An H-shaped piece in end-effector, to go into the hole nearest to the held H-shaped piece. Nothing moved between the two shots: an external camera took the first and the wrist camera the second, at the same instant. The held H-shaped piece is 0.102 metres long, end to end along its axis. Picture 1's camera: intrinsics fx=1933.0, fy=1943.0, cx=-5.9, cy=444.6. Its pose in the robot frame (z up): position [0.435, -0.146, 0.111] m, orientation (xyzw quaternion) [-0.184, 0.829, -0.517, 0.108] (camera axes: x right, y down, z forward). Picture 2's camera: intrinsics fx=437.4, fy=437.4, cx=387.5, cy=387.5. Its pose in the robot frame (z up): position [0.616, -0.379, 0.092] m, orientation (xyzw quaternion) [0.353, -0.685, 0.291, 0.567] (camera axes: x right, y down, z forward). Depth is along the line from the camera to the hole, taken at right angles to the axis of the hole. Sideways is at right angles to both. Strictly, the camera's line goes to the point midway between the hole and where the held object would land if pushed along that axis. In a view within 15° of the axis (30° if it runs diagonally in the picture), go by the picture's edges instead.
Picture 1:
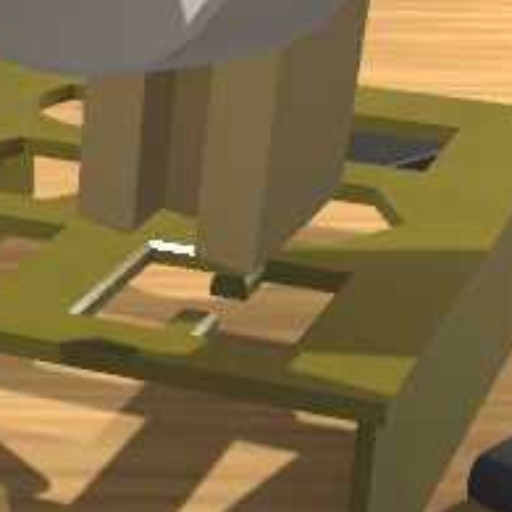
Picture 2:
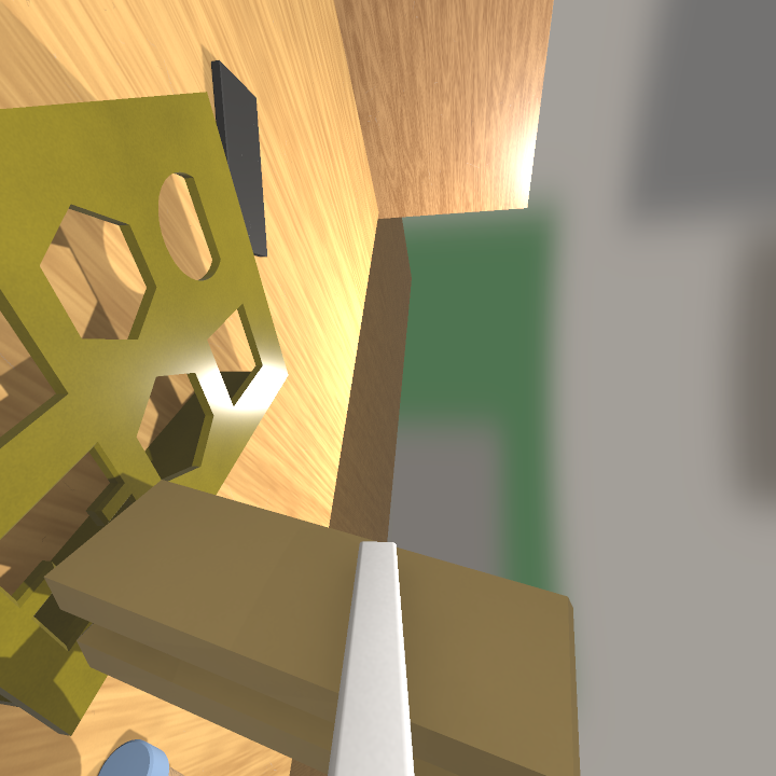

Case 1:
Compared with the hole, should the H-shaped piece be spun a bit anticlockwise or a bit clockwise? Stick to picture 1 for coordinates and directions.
anticlockwise
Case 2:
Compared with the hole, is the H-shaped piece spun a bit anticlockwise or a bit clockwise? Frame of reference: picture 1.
clockwise
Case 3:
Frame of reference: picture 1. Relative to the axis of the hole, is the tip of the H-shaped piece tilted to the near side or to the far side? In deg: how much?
11° to the far side
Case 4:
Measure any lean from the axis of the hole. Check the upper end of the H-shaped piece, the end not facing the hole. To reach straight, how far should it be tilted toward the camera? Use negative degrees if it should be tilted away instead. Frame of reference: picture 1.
-11°
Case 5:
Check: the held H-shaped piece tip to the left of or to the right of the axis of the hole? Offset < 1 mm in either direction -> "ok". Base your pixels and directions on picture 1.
Left
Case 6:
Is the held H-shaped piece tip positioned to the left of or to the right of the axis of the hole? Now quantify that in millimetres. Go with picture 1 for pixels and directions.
1.8 mm left
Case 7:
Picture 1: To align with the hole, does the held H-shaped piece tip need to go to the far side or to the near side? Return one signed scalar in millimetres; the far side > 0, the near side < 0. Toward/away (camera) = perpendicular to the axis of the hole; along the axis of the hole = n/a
+5.4
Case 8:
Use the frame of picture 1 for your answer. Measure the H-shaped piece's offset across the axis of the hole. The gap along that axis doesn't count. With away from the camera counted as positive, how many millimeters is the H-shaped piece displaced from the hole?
-5.4 mm
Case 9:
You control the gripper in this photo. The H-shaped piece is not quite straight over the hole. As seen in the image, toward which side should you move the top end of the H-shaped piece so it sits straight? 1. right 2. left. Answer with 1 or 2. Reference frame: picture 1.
2
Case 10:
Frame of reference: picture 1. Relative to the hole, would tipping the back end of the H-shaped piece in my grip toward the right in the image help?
No
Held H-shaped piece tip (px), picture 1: [209, 208]
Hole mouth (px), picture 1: [214, 292]
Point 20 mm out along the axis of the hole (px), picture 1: [222, 176]
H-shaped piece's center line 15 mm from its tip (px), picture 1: [218, 124]
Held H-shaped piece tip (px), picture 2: [123, 566]
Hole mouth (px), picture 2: [83, 542]
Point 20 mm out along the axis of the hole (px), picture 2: [150, 548]
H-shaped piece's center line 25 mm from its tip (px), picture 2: [209, 597]
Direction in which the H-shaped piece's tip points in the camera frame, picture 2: [-0.95, -0.18, 0.27]
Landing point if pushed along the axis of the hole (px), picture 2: [67, 561]
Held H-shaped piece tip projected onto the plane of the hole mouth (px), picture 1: [203, 303]
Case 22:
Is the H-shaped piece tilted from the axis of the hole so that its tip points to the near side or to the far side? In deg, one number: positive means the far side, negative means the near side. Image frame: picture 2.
0
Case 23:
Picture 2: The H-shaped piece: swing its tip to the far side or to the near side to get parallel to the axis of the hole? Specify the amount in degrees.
0°
